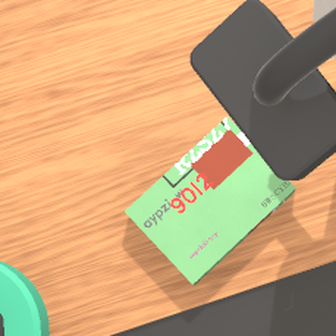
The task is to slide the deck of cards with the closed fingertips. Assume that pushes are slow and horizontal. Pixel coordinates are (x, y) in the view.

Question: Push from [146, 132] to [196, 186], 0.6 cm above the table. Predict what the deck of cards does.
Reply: It slides along with almost no turn.
